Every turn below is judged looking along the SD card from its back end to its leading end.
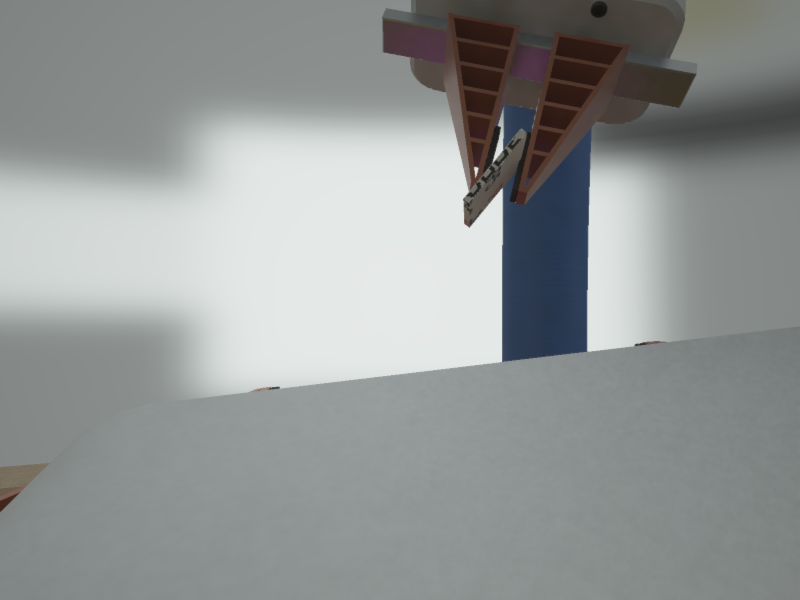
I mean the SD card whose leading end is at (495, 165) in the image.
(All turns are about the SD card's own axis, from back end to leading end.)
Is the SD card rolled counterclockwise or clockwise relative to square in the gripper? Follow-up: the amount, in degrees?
counterclockwise, 25.8°
